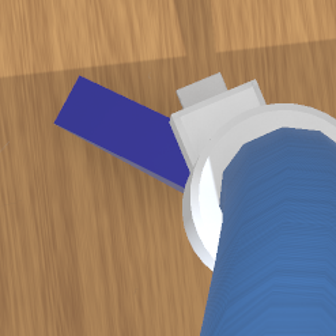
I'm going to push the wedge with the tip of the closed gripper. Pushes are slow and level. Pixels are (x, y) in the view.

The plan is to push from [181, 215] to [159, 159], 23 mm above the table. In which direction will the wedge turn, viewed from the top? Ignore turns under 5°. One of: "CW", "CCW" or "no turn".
CCW
